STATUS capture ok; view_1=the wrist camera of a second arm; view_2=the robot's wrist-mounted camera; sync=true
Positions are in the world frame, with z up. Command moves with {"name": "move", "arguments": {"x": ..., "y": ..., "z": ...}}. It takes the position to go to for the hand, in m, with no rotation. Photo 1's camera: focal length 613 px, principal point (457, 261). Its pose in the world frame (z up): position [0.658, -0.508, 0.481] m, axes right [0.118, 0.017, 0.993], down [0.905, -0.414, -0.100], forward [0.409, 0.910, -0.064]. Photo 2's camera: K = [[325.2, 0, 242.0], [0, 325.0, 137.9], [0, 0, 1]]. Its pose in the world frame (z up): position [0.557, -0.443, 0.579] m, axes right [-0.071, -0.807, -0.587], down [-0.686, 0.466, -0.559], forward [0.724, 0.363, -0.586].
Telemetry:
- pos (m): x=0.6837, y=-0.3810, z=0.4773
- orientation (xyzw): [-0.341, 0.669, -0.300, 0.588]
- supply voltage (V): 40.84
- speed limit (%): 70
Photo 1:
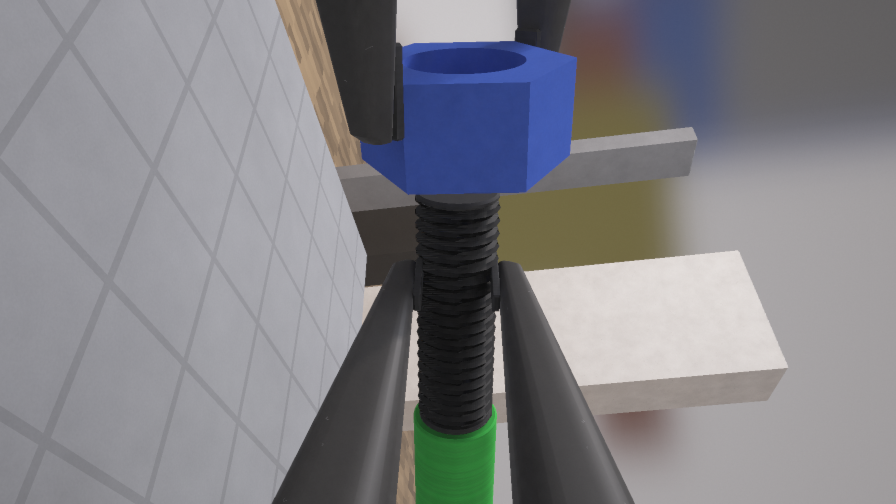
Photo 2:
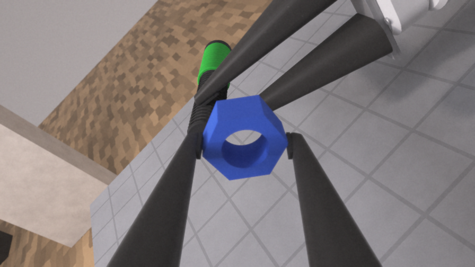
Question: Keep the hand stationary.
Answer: {"name": "move", "arguments": {"x": 0.6837, "y": -0.3810, "z": 0.4773}}

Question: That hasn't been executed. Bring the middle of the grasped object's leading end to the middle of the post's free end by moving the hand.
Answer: {"name": "move", "arguments": {"x": 0.7005, "y": -0.3500, "z": 0.4731}}

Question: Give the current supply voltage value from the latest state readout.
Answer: 40.84 V
